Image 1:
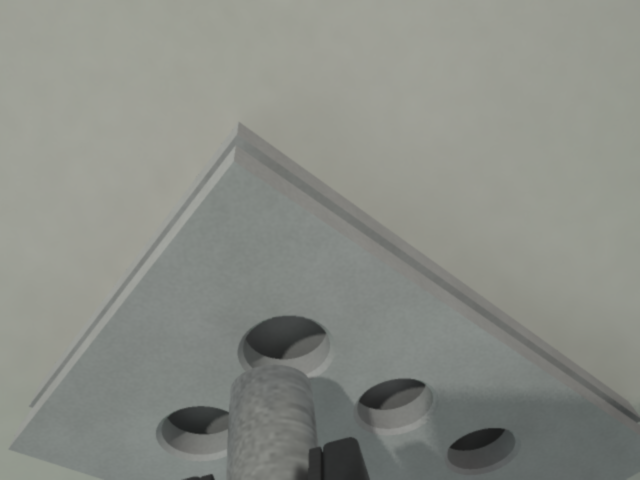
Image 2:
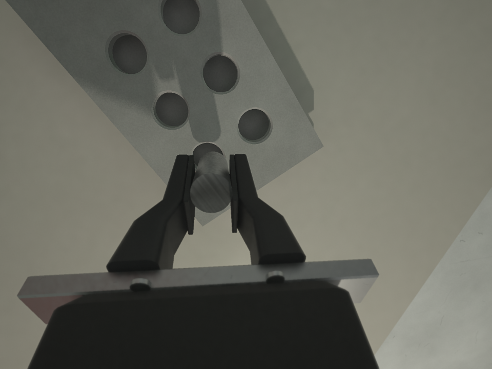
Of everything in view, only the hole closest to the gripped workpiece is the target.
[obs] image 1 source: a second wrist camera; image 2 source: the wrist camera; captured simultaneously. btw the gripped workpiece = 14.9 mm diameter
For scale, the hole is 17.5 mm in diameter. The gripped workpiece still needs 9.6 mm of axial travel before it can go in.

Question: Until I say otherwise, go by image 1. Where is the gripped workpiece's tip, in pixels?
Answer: [271, 391]
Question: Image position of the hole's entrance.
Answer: [287, 352]
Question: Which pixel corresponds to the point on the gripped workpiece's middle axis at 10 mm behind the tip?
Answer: [273, 442]
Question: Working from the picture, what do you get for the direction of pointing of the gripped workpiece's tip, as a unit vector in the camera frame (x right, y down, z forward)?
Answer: [-0.11, -0.60, 0.79]
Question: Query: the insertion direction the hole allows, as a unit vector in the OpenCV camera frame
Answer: [-0.09, -0.54, 0.83]
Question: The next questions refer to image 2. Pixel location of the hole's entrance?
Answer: [207, 159]
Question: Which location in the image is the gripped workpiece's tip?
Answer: [213, 165]
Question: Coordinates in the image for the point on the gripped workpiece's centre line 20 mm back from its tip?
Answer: [212, 175]
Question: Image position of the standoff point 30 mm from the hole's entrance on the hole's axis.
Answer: [205, 176]
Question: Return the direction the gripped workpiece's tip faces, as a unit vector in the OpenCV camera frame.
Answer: [-0.10, -0.29, 0.95]
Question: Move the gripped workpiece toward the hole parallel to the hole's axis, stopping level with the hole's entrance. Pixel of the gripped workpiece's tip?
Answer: [213, 160]
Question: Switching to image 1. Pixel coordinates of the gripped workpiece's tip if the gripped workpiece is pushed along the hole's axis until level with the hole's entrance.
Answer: [270, 352]
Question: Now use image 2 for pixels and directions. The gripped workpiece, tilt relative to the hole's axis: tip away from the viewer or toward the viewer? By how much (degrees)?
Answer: Away, 4 degrees
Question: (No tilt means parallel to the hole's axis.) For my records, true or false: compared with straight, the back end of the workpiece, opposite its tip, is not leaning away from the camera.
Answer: True
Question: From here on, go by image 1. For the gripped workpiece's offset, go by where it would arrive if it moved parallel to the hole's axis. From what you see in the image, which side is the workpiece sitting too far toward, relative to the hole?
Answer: The left
